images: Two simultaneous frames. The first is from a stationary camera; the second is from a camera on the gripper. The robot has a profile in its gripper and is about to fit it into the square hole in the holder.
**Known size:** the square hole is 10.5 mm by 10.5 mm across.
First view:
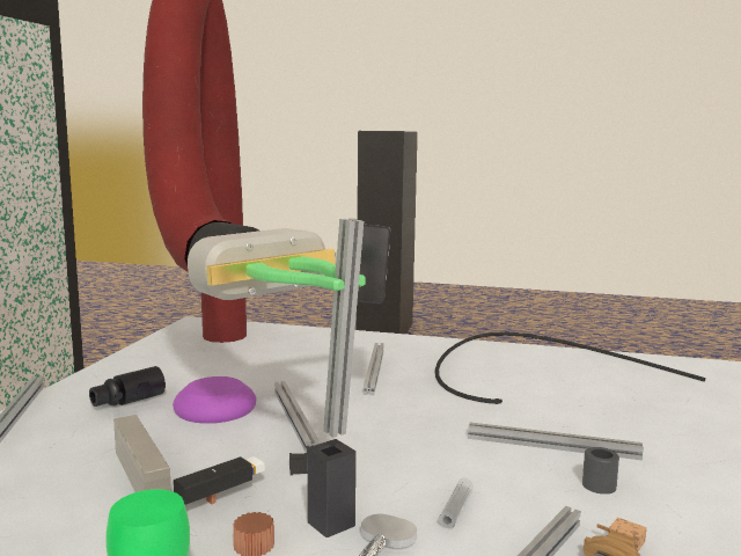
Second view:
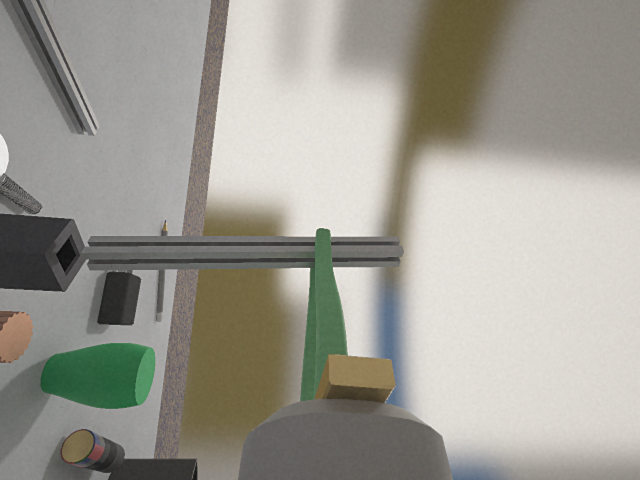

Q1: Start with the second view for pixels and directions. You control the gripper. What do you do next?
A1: Tilt the profile's tail end 4° toward the bottom of the picture, pivoting on its tip. Move the profile 1 mm toward the bottom of the picture and 3 mm to the far side. Then slide it straight in.
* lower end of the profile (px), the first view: [334, 432]
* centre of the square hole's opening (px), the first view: [331, 449]
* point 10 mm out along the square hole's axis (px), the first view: [331, 434]
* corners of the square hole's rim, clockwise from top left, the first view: [319, 448], [333, 444], [343, 450], [329, 455]
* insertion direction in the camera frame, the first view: [-0.01, 0.98, 0.19]
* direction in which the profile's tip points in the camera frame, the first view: [-0.09, 0.97, 0.22]
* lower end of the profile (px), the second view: [90, 253]
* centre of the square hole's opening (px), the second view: [68, 255]
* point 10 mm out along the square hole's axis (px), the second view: [94, 256]
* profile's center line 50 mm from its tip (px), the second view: [216, 252]
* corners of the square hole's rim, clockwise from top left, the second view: [70, 237], [78, 255], [66, 273], [57, 254]
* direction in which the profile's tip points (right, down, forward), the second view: [-0.99, 0.00, -0.14]
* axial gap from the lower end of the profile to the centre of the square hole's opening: 10 mm
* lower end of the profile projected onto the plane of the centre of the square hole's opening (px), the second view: [64, 251]
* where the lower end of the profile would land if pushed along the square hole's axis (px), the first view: [334, 447]
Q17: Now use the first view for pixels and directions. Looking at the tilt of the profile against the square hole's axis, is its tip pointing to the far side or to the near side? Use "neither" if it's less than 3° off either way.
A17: neither
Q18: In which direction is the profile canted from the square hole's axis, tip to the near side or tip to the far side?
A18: far side
